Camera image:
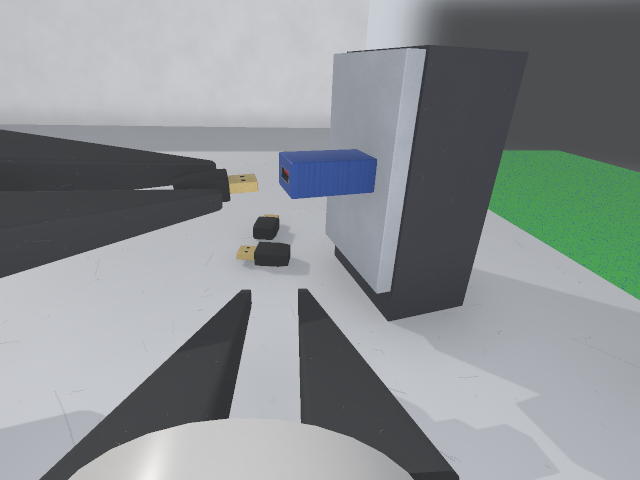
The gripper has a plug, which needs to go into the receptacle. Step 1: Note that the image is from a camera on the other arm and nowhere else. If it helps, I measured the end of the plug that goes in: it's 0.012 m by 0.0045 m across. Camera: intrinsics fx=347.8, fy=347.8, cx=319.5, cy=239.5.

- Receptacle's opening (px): (284, 174)
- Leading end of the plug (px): (256, 182)
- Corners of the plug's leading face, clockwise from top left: (254, 173), (257, 181), (258, 191), (255, 182)
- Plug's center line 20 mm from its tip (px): (209, 186)
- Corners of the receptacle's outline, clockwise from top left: (281, 165), (288, 172), (288, 184), (281, 176)
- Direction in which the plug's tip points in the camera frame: [0.96, -0.13, 0.25]
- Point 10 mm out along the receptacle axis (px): (262, 176)
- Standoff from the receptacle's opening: 12.1 mm
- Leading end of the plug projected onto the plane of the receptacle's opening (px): (283, 180)
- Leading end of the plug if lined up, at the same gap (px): (257, 176)

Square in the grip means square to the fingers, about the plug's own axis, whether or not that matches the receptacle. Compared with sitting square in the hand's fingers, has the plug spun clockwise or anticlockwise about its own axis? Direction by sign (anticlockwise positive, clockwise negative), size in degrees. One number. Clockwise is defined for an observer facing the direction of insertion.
+16

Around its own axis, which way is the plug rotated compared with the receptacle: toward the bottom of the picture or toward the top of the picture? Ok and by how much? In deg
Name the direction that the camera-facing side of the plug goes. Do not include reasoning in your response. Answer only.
2° down

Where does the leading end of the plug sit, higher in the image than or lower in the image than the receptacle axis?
Lower

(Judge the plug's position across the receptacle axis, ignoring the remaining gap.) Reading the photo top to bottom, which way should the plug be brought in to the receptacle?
Toward the top

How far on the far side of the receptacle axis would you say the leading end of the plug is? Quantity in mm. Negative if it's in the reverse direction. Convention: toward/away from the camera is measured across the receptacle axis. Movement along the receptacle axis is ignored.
+3.9

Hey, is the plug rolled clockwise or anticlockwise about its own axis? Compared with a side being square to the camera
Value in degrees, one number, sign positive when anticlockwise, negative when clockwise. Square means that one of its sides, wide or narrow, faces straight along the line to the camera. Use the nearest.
-19
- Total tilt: 4°
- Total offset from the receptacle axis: 4.6 mm
